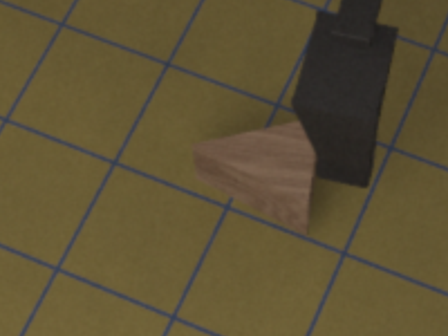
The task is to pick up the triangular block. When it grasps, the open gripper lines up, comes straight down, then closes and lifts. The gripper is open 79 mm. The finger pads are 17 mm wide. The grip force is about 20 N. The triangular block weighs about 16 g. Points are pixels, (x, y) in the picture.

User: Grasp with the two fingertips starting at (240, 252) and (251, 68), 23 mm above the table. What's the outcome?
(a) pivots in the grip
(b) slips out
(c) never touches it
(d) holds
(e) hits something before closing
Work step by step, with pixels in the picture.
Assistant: Way in: clear.
The fingers overlap it by 8 mm from their tips.
Width at the pads: 23 mm
Once gripped, the pads press on it about 20° from head-on.
Weight: about 16 g
Center of mass: (273, 171), 10 mm horizontally from the middle of where it's gripped
The pads can hold that.
Answer: d
